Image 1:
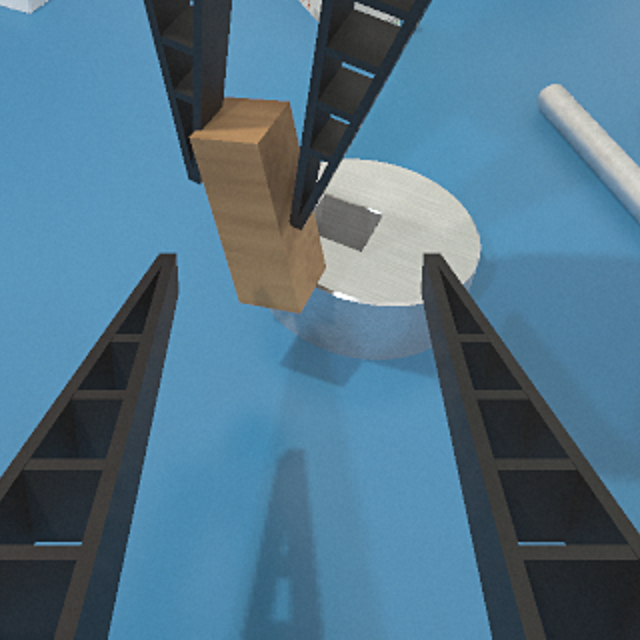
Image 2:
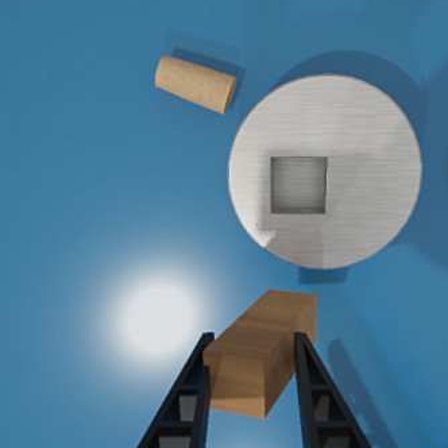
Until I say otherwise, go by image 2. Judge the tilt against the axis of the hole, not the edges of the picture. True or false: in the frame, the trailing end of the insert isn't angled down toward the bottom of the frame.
False
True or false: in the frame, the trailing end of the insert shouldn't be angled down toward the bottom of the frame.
True
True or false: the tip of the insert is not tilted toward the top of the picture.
False
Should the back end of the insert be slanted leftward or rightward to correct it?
It should be slanted rightward.
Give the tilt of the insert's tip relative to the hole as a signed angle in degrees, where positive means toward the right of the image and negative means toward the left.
+17°
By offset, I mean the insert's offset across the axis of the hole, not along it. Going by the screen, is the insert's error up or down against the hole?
The error is down on the screen.
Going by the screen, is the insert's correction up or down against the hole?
The correction is up on the screen.
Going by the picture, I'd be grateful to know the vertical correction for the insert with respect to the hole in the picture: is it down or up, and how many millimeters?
Up, 44.9 mm
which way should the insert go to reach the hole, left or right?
right
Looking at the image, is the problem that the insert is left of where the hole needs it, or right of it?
It's left of it.
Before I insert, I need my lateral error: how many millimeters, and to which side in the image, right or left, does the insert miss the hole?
1.3 mm, left
